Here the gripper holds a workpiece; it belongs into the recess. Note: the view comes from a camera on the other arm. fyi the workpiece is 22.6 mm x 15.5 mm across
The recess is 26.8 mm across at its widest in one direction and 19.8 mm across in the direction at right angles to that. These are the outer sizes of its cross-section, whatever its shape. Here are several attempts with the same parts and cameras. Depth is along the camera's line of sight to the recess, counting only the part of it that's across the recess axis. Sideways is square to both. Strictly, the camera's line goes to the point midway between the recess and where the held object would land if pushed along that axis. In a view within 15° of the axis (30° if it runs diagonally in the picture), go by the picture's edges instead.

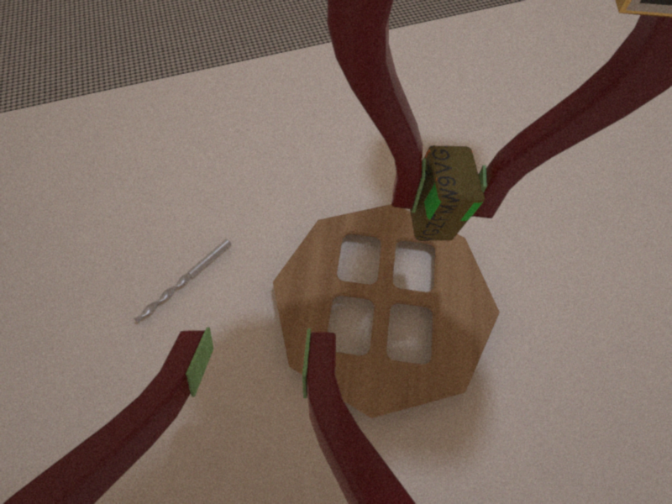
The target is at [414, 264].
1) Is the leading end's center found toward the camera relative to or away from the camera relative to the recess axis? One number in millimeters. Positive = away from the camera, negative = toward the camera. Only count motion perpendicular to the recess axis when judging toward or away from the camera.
-2
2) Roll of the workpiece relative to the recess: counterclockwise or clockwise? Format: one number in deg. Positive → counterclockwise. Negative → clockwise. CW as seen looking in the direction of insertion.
12
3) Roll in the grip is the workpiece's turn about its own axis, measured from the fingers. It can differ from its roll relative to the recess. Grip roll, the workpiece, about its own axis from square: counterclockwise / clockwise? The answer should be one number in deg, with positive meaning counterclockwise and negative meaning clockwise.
12
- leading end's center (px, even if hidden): [429, 215]
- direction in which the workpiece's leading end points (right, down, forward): [-0.11, 0.43, 0.89]
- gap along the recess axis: 46 mm

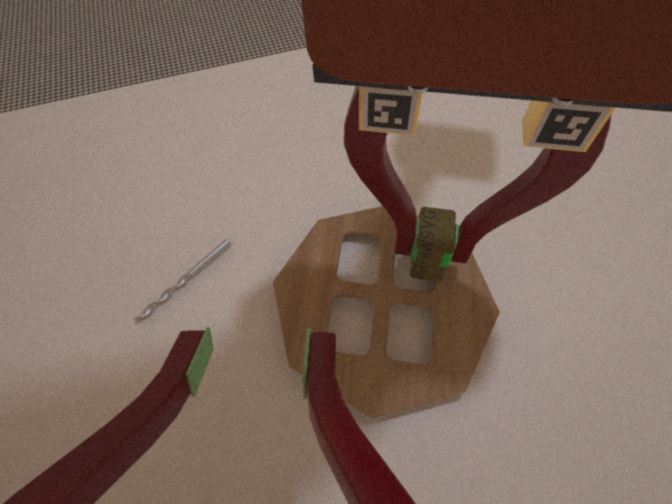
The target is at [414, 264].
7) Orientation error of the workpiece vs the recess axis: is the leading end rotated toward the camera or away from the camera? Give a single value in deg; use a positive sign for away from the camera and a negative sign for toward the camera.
-1
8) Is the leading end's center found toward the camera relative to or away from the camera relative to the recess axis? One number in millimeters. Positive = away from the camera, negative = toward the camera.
3
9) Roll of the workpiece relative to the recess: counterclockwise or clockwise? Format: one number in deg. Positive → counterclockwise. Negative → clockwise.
-2
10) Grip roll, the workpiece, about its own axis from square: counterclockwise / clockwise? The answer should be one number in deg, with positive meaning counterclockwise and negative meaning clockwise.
0
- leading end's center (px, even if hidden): [427, 259]
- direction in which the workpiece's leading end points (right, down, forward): [0.04, 0.50, 0.87]
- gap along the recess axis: 2 mm

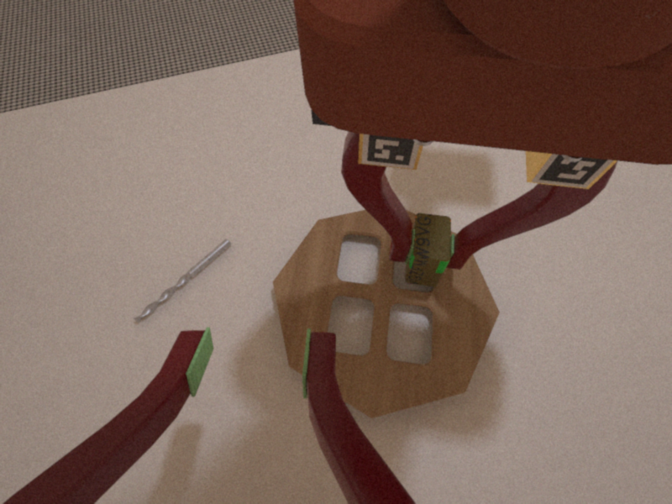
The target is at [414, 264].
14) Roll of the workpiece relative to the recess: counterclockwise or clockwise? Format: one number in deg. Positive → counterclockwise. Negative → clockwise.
0
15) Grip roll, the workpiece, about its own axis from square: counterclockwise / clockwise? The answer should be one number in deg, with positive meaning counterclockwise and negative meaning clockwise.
0
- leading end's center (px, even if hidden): [421, 264]
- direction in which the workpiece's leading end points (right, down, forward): [0.02, 0.47, 0.88]
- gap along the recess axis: 1 mm

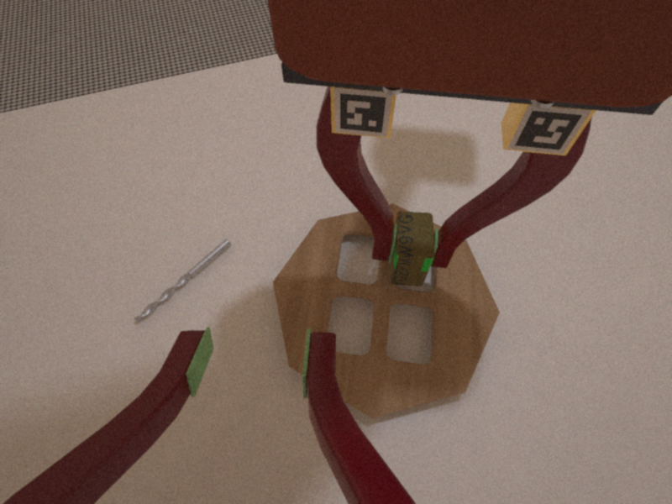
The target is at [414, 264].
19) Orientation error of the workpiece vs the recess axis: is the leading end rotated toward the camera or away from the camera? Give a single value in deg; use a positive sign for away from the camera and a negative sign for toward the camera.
-2
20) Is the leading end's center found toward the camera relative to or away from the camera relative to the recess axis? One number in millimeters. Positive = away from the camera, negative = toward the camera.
-4
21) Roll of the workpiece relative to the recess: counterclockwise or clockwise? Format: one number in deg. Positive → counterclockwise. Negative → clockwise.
4
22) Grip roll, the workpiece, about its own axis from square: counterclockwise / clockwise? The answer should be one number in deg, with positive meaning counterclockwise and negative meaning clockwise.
4
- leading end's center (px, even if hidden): [406, 264]
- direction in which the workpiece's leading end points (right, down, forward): [0.01, 0.50, 0.87]
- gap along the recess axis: 5 mm

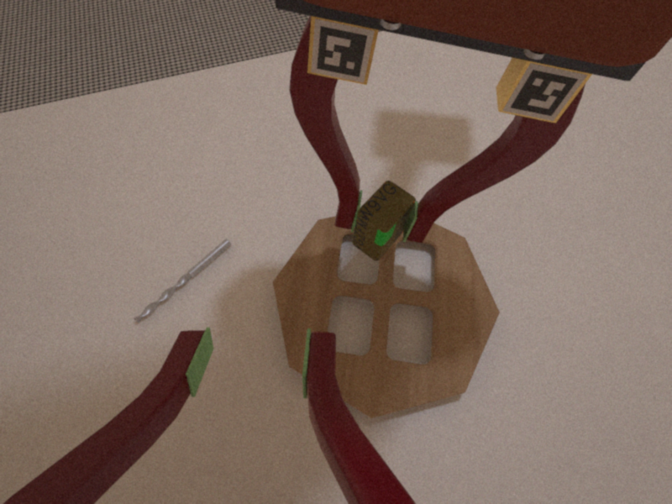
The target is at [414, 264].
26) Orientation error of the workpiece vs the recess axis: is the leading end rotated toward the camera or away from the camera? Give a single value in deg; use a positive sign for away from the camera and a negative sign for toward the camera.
0
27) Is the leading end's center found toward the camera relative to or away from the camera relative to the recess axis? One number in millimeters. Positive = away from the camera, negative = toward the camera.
3
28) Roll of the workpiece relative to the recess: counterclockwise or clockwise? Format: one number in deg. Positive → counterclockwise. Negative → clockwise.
-31
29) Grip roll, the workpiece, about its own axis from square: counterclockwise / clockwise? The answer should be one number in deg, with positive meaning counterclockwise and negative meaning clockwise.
-31
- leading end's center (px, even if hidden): [378, 236]
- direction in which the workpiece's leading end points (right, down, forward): [-0.05, 0.45, 0.89]
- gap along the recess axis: 12 mm

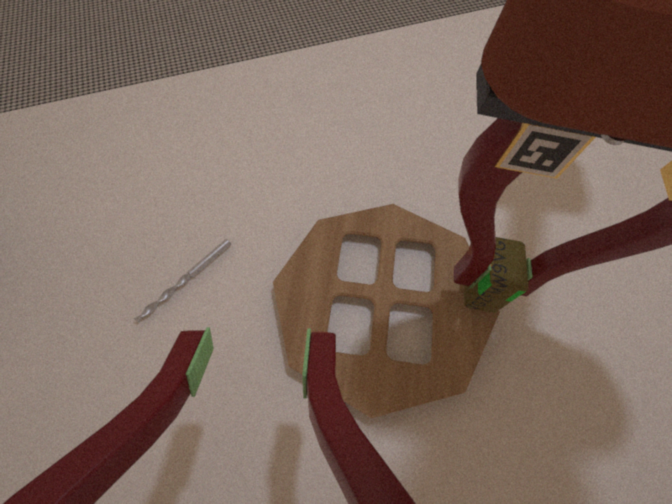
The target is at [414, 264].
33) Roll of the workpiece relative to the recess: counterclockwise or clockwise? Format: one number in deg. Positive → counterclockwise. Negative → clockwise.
0
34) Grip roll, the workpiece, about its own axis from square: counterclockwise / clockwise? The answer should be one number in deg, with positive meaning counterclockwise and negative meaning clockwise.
0
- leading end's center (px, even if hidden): [480, 287]
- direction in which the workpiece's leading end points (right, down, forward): [-0.11, 0.45, 0.89]
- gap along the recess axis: 5 mm

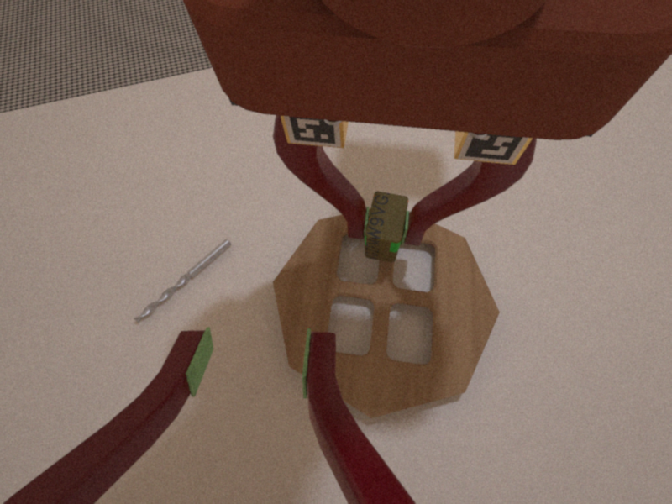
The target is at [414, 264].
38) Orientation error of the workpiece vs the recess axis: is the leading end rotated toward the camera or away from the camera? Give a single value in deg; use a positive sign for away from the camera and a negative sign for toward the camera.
9
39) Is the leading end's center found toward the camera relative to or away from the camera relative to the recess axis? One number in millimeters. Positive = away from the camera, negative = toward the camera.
7
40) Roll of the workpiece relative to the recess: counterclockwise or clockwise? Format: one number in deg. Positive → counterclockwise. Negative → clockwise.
-5
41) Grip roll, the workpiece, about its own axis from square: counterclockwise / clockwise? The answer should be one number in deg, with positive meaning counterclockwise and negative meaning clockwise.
-5
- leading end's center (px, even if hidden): [383, 239]
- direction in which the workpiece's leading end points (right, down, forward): [0.05, 0.34, 0.94]
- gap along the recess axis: 4 mm
